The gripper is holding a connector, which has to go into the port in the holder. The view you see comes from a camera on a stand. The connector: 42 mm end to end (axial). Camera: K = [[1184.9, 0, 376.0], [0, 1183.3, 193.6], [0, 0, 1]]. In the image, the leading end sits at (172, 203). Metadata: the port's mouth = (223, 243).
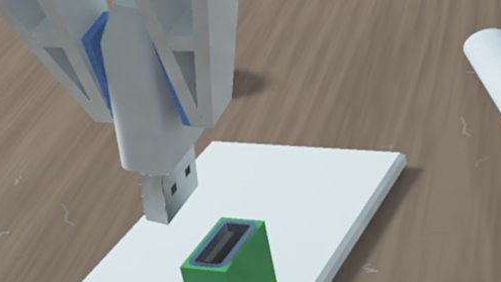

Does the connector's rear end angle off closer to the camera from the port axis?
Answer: Yes

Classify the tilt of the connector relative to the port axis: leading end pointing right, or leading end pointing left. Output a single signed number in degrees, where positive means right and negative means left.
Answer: -5

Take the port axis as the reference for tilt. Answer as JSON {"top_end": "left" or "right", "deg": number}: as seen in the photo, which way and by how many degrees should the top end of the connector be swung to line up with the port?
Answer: {"top_end": "left", "deg": 5}

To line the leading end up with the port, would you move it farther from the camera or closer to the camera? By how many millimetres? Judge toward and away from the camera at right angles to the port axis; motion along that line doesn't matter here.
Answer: Closer, 4.4 mm

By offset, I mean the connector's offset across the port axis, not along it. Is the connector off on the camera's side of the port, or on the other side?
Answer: the other side

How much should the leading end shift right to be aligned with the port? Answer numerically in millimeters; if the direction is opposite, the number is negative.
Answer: 6.9

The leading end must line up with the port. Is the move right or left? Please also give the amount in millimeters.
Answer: Right, 6.9 mm
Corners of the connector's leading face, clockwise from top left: (176, 180), (199, 185), (168, 226), (145, 221)
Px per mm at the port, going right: 5.7
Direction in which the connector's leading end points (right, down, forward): [0.01, 0.78, 0.62]
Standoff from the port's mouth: 7.7 mm
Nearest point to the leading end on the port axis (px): (214, 205)
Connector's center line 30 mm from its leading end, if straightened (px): (133, 45)
